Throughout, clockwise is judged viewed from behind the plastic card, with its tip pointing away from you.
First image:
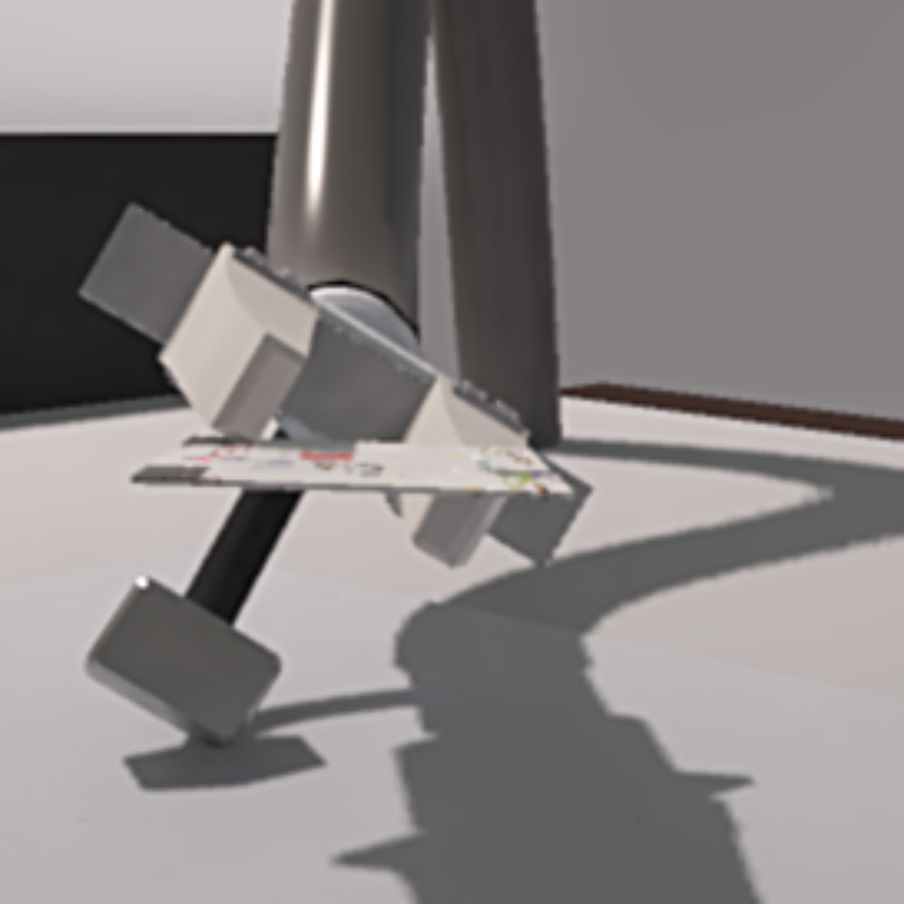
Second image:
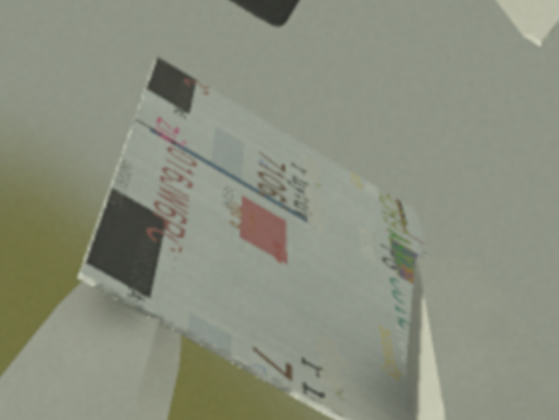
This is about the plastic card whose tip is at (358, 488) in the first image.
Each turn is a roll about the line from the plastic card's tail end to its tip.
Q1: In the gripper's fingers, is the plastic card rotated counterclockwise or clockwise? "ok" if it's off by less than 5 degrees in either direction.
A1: clockwise
